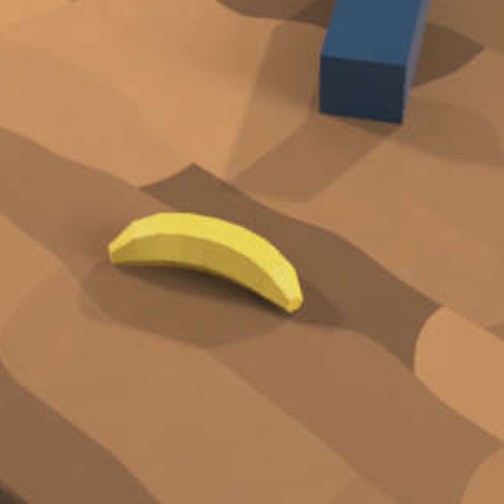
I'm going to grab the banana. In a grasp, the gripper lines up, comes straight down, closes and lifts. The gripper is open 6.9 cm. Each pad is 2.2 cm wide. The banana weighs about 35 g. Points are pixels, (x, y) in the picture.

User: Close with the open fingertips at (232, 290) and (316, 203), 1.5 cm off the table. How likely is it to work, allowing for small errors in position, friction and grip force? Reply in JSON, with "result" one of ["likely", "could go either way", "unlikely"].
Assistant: {"result": "could go either way"}
